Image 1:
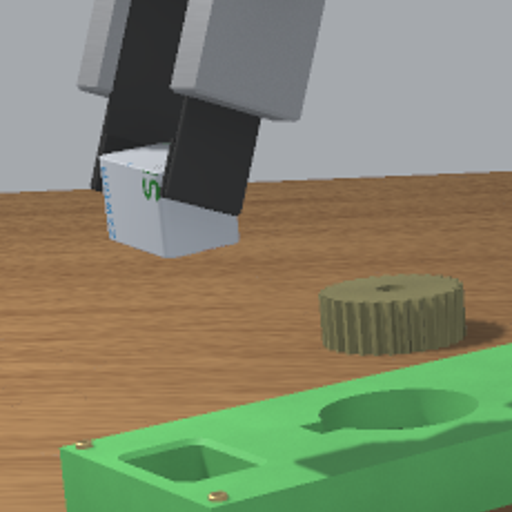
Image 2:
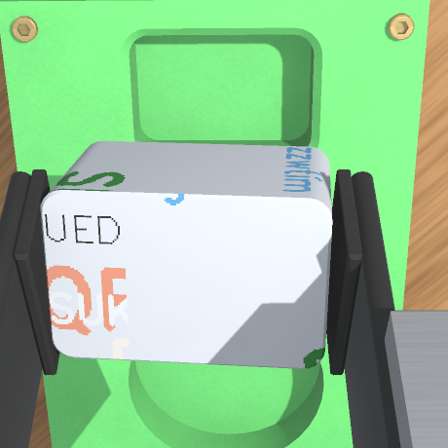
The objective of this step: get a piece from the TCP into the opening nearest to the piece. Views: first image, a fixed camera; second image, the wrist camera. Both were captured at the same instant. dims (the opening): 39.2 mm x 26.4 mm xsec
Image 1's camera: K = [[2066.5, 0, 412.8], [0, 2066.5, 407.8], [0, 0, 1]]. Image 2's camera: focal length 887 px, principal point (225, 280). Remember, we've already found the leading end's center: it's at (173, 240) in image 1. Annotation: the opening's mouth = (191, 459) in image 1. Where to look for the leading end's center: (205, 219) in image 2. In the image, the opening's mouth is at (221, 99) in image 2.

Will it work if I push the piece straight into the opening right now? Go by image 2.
No. Tilt the piece's back end 4° to the right and 2° further from the camera, pivoting on its leading end. Move the piece 1 mm nearer to the camera. Then guide it straight in.
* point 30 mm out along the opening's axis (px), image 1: (181, 357)
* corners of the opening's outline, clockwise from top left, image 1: (117, 456), (196, 437), (266, 462), (185, 482)
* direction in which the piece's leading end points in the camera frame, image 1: [0.07, 0.94, 0.32]
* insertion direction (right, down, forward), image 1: [0.07, 0.97, 0.25]
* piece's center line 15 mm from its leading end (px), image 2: (193, 257)
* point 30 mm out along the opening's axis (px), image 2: (215, 143)
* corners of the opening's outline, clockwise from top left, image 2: (126, 37), (315, 36), (311, 157), (134, 158)
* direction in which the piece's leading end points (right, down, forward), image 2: [0.09, -0.41, 0.91]
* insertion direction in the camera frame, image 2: [0.03, -0.45, 0.89]
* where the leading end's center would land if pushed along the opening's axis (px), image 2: (222, 104)
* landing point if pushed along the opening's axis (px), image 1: (194, 458)
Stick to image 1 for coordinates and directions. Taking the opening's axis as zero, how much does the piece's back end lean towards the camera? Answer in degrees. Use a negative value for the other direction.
4
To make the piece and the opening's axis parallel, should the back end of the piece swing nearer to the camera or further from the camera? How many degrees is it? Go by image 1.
4° further
